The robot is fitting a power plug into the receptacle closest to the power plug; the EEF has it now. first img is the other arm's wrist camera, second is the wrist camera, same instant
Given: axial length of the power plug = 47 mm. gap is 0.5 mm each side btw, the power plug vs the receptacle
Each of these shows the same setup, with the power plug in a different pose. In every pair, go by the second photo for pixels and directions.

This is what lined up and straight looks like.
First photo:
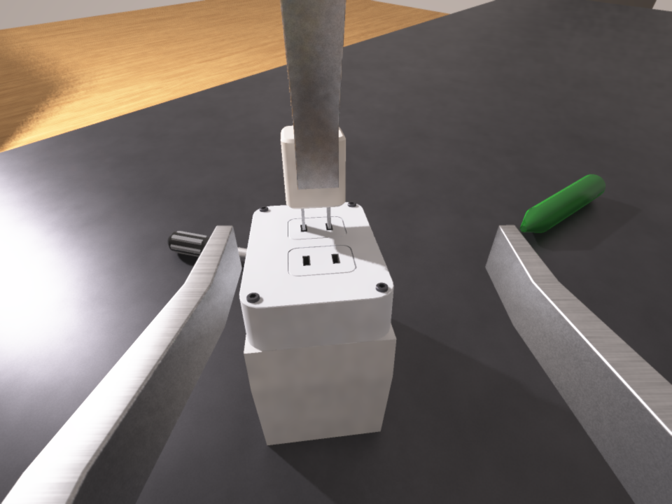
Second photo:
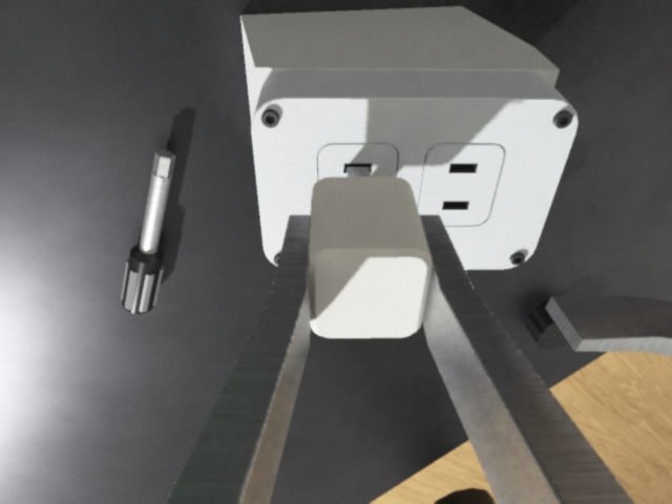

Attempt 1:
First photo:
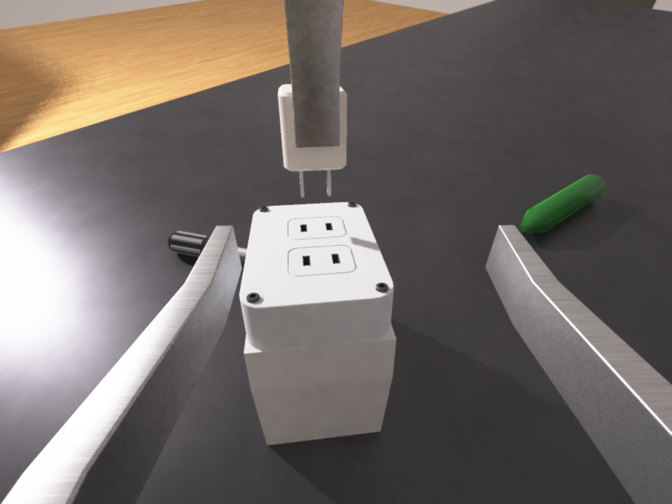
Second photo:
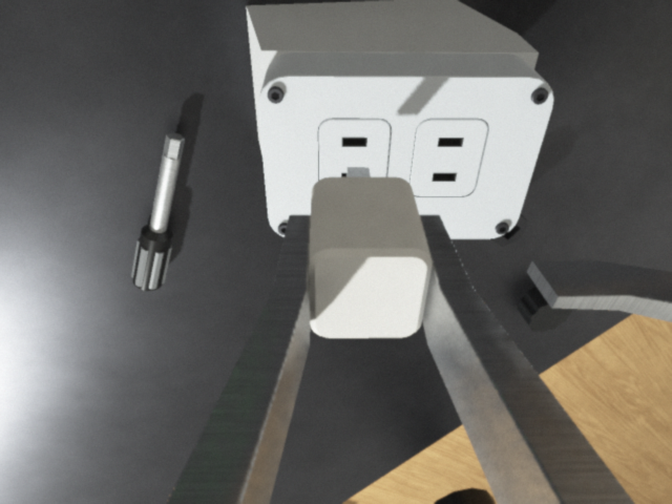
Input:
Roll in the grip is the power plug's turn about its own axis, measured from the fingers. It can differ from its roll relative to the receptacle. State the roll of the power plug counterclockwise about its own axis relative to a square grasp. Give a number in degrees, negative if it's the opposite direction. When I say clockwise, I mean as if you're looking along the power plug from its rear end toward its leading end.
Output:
0
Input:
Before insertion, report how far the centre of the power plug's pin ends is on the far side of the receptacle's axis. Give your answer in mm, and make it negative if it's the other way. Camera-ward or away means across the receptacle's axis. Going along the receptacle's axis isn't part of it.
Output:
-0.4
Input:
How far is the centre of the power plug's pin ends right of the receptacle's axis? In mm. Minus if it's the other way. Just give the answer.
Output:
0.1
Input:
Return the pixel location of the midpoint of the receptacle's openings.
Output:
[353, 160]

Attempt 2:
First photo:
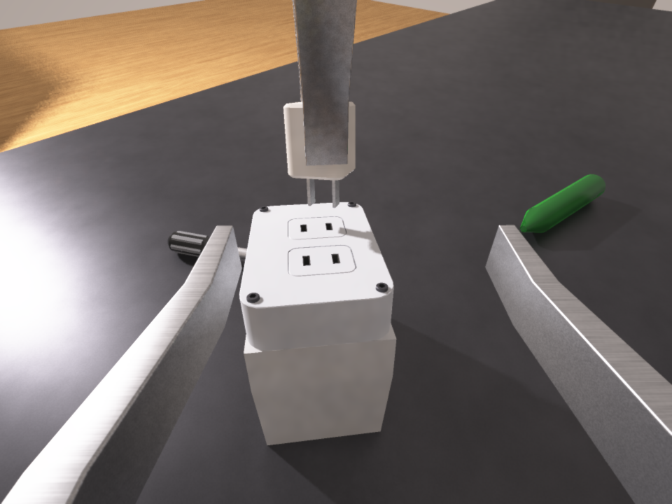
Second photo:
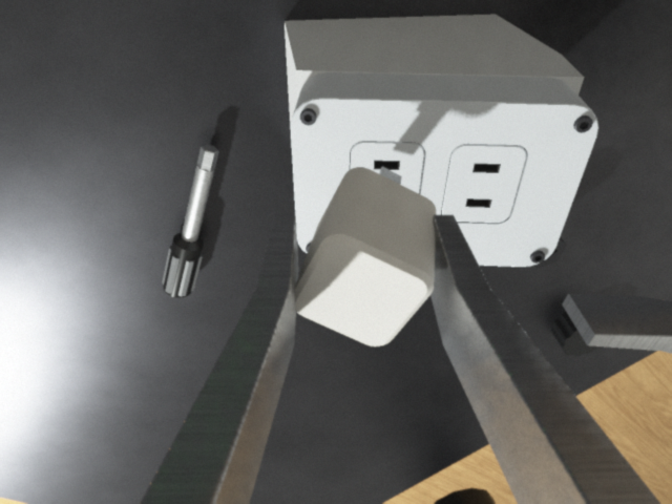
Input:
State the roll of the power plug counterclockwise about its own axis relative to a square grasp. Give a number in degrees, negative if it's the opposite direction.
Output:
-23
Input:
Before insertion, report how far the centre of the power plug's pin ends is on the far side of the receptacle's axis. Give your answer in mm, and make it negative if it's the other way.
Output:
-4.3
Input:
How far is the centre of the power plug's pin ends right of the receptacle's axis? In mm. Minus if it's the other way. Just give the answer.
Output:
-1.5
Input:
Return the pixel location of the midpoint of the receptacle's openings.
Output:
[385, 183]

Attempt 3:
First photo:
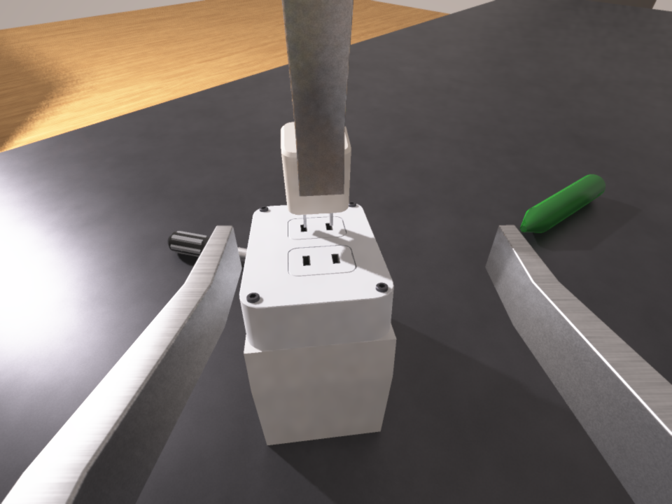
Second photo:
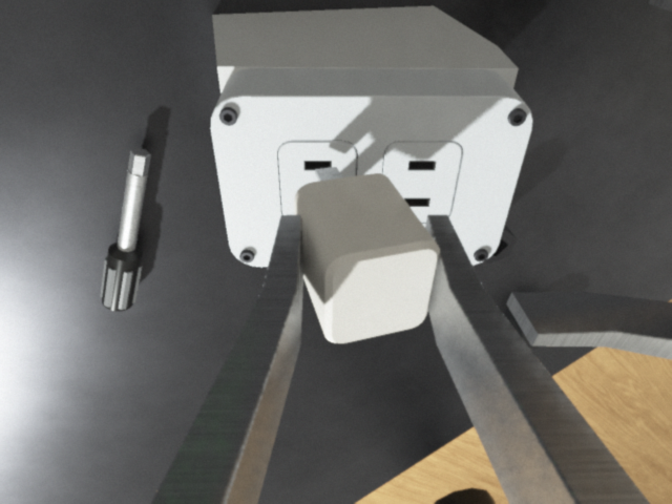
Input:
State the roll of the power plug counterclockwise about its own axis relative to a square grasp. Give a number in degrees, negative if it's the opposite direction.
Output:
-1
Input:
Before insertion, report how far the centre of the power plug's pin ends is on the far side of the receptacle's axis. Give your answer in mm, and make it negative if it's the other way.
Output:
-0.8
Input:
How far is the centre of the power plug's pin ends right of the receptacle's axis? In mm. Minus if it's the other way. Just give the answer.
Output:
2.2
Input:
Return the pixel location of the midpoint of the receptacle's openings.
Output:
[317, 184]

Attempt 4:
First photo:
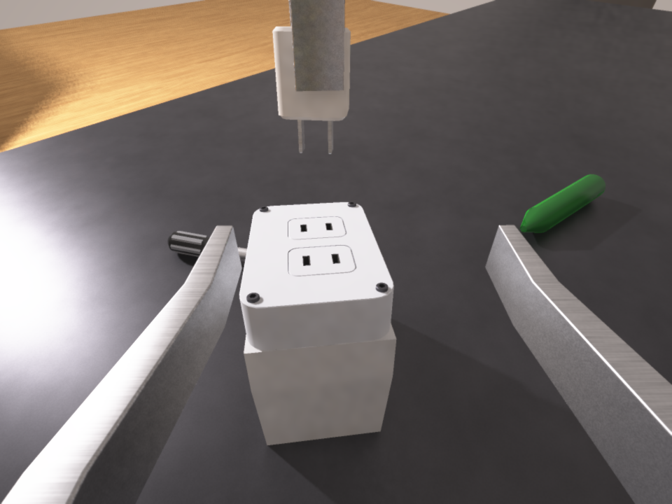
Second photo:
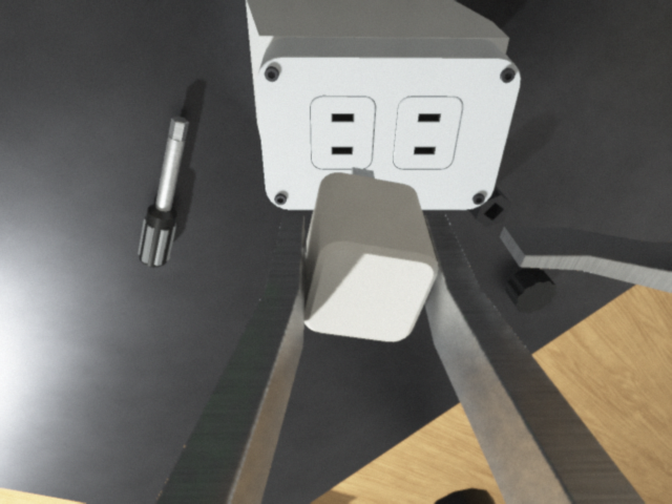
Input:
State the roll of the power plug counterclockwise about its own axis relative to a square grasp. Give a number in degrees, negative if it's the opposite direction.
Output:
-12
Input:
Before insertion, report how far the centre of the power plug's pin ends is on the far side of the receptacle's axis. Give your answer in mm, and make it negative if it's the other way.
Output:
-0.9
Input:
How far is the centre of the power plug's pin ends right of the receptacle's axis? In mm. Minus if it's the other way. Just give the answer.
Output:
3.1
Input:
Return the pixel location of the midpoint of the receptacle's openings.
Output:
[342, 134]

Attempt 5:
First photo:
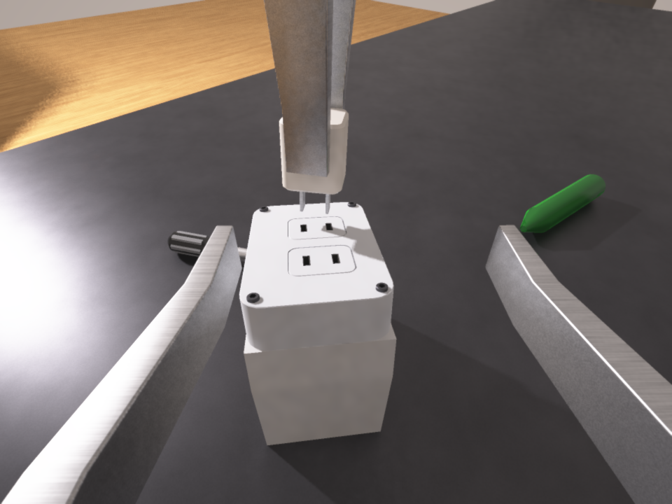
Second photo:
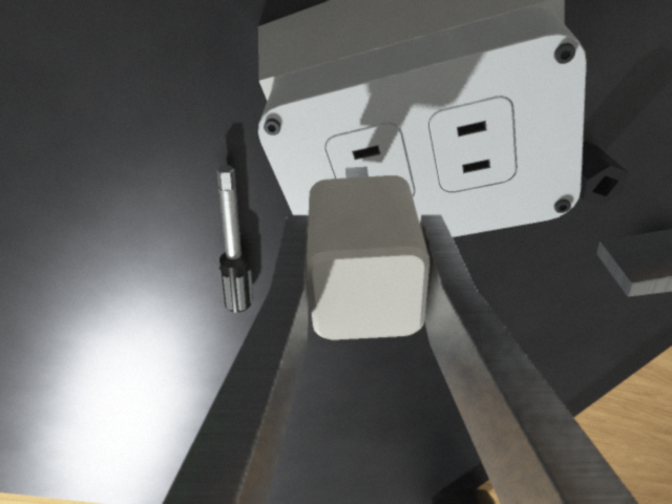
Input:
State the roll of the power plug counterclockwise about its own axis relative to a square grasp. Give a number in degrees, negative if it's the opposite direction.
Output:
4
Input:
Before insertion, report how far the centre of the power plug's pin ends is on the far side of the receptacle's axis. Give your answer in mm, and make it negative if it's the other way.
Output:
1.3
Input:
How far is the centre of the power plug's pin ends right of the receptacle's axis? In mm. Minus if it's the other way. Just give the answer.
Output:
-4.2
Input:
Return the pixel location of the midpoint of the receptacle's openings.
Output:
[371, 170]
